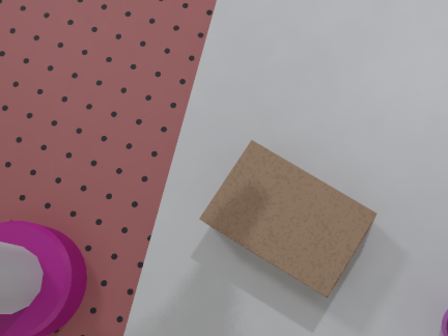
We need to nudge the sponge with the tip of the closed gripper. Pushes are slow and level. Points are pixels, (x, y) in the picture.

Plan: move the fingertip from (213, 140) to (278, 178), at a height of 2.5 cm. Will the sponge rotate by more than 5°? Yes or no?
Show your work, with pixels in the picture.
In the picture, it goes mostly right.
The center of mass is at (290, 220).
The push's line passes above the center of mass.
Pushing right, above the center of mass, turns it clockwise.
Answer: Yes
